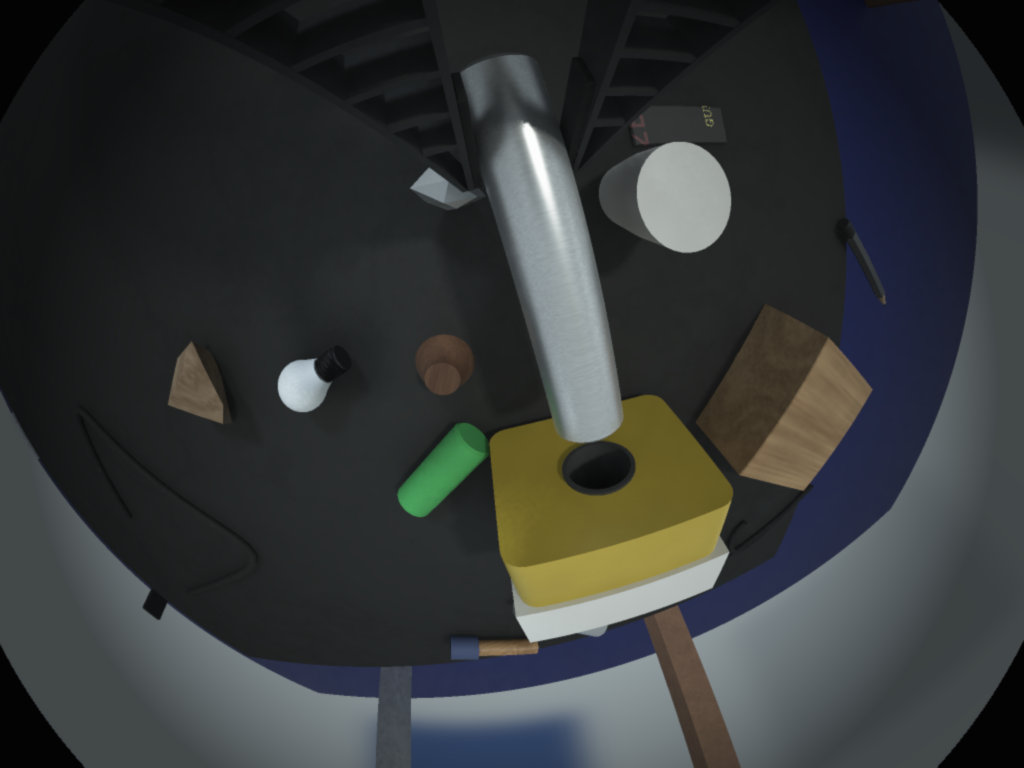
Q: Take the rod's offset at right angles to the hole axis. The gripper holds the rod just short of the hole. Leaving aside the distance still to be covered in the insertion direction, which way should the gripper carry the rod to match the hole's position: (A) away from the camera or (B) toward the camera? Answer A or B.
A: A

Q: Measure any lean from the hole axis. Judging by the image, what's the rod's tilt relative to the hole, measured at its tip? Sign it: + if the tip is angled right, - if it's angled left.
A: 5°

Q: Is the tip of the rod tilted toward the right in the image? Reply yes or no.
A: yes

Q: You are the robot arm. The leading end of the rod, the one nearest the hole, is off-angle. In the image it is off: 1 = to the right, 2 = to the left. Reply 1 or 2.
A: 1

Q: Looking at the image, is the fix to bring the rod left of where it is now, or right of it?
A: The fix is to bring it right.

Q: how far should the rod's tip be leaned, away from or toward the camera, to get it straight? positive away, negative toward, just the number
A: +2°

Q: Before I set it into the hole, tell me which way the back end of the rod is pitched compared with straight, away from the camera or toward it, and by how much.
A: Away from the camera by 2°
